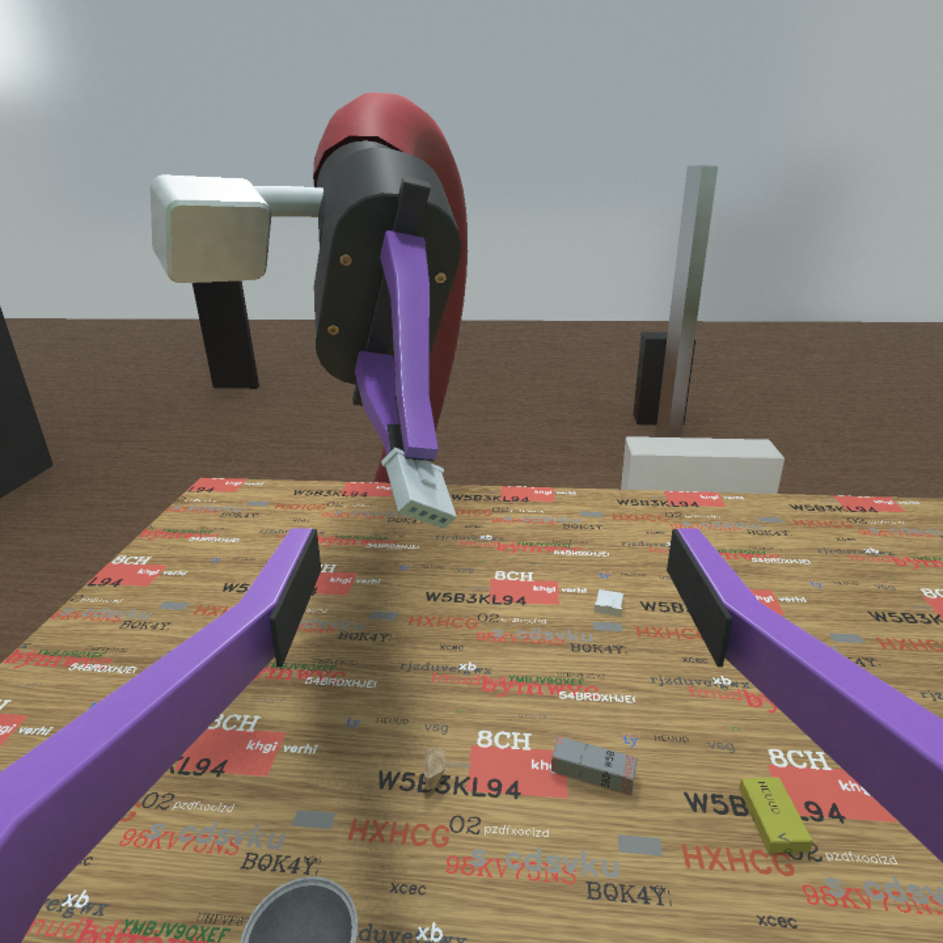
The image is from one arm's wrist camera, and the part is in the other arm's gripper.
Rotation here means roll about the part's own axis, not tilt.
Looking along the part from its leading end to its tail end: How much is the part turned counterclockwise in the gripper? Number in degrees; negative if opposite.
-26
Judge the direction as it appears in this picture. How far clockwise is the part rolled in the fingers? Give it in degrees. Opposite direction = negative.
26
